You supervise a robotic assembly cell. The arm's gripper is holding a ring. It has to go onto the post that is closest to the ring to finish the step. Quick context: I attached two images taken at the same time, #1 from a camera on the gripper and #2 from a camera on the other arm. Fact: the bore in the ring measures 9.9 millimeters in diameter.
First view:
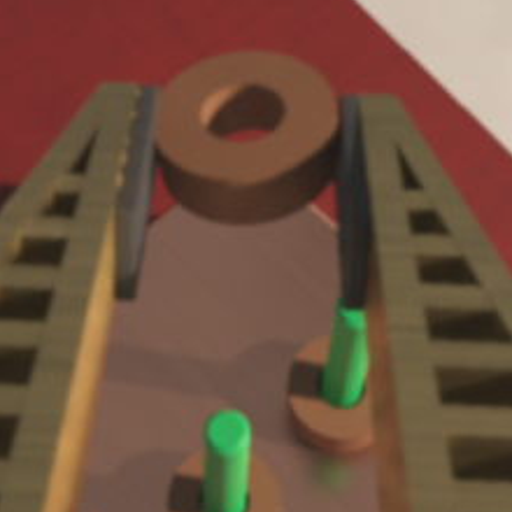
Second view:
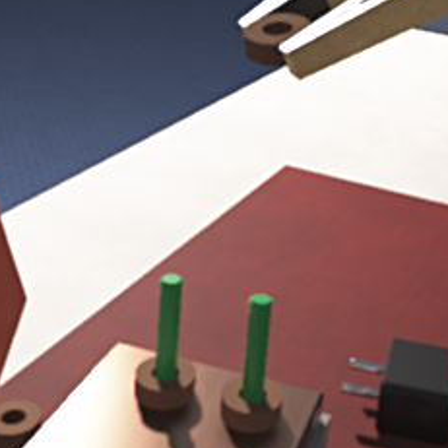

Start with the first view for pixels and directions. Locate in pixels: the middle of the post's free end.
[226, 430]
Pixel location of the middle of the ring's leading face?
[249, 159]
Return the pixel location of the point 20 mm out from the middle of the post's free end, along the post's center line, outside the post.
[228, 384]
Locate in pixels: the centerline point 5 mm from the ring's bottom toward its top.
[245, 129]
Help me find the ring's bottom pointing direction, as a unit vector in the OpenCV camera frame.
[0.09, 0.77, 0.63]
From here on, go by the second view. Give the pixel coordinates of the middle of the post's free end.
[261, 298]
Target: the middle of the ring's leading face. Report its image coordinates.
[279, 50]
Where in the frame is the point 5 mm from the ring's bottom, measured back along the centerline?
[278, 36]
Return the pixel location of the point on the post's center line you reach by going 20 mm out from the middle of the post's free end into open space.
[266, 245]
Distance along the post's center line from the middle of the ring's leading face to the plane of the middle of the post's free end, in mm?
87.1 mm
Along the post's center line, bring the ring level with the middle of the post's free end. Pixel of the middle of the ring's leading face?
[256, 297]
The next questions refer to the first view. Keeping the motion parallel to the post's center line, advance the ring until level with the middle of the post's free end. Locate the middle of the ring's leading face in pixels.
[236, 425]
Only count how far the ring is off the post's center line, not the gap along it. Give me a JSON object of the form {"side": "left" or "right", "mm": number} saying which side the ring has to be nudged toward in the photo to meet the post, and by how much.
{"side": "left", "mm": 1.6}
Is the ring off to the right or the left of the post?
It's off to the right.
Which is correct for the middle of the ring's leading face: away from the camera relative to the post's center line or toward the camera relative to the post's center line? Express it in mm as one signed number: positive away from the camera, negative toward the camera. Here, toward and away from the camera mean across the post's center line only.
+0.9
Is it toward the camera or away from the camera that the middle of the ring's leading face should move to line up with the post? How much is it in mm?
Toward, 0.9 mm
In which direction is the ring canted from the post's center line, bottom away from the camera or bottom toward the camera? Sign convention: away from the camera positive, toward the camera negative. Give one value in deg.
-13
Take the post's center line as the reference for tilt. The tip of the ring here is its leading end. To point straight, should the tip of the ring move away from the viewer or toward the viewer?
away
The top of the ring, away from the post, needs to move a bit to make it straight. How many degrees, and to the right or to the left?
7° to the right
